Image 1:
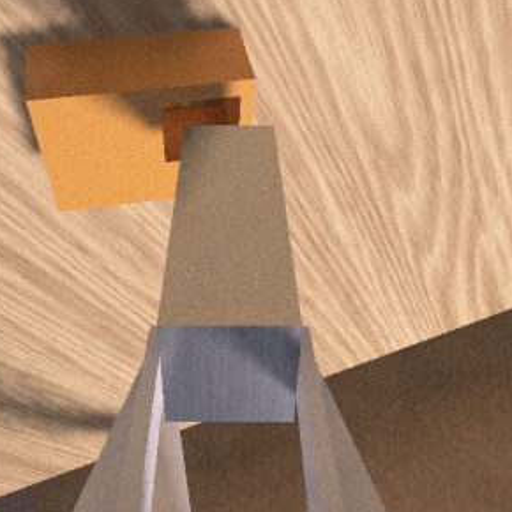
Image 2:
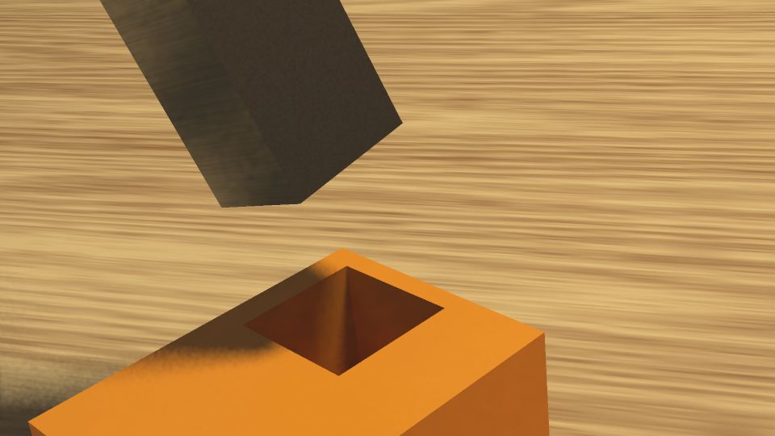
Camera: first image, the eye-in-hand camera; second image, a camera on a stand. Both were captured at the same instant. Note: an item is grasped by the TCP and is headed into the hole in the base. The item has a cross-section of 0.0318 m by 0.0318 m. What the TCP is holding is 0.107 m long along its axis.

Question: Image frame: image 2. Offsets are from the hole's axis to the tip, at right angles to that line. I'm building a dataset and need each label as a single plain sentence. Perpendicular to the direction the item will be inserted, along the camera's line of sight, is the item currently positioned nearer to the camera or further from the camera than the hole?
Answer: It is positioned further from the camera.
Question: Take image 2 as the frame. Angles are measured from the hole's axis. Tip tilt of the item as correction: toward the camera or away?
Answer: As correction, the tip should be tilted 8° away from the camera.
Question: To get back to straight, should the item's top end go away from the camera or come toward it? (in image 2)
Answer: Toward
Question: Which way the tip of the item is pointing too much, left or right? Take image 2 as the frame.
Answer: It points too much to the right.
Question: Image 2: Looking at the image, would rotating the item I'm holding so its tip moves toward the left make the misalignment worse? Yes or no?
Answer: No
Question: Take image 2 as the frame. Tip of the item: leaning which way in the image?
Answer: Right
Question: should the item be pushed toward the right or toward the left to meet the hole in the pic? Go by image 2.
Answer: toward the right
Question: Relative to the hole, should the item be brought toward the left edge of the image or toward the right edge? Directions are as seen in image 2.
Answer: It should be brought toward the right edge.
